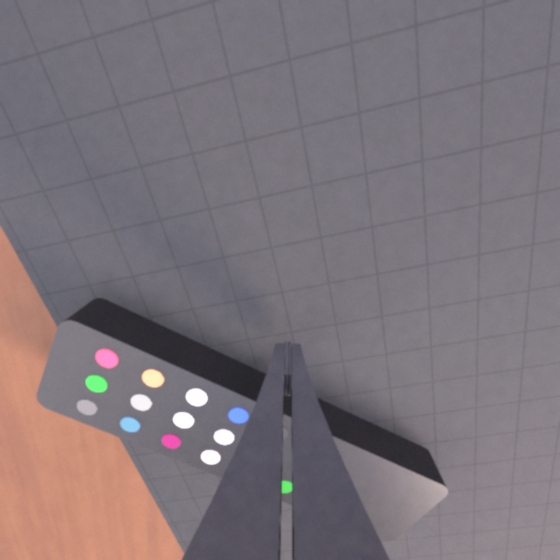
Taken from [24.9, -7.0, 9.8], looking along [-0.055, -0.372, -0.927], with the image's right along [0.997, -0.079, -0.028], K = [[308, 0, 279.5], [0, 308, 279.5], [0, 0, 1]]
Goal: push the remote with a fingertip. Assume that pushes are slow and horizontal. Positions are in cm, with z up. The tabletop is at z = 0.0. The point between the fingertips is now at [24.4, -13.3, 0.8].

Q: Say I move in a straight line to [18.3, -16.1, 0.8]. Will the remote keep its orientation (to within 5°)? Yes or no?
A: No

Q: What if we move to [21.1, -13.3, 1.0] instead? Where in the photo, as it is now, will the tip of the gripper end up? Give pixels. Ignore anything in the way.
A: [193, 359]
